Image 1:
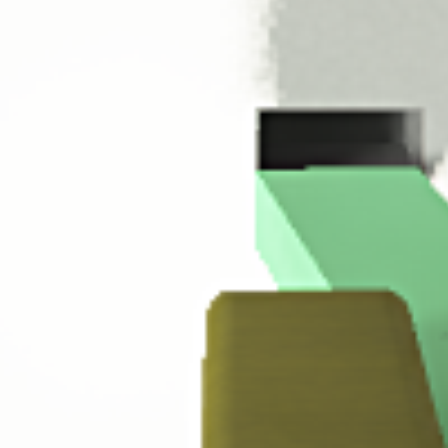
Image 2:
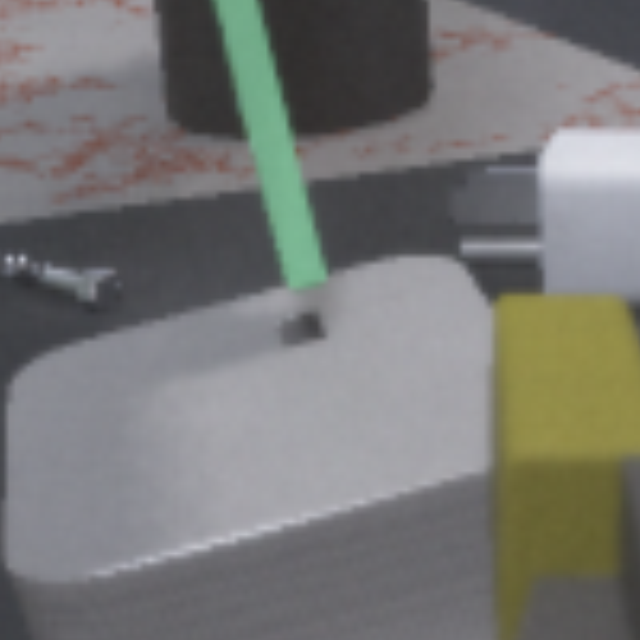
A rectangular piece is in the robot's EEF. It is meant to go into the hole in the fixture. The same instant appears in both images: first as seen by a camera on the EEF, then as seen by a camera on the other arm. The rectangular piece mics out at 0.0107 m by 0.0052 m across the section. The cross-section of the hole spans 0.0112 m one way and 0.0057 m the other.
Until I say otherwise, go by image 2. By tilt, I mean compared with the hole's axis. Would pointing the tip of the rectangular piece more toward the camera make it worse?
Yes

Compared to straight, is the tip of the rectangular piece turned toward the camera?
Yes

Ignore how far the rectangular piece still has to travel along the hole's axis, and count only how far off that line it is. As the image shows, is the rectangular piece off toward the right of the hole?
Yes

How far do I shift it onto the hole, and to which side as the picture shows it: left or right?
2.4 mm to the left

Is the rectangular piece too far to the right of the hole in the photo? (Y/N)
Y
